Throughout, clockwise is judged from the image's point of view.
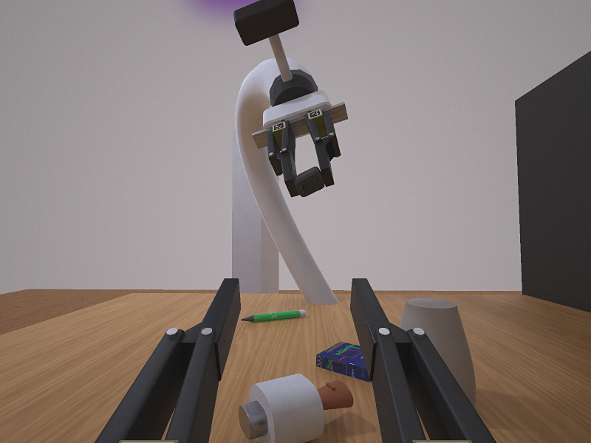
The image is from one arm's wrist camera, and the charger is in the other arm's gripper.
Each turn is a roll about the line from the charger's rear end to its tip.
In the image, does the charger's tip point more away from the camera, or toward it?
Toward
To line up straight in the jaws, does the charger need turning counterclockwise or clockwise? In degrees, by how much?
9.1° clockwise
